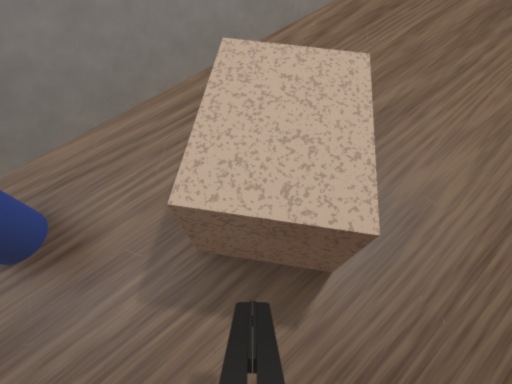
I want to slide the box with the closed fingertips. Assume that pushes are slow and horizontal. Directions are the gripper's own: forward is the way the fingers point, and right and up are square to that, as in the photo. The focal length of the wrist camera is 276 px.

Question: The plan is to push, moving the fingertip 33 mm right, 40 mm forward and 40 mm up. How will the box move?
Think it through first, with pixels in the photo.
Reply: The push goes from [252, 307] to [308, 206].
In the photo, it goes mostly up.
The center of mass is at [279, 157]. Projected to the push's height, it's at [282, 132].
The push's line passes right of the center of mass.
Pushing up, right of the center of mass, turns it counterclockwise.
Answer: It slides, and turns counterclockwise by about 10° (seen from above).
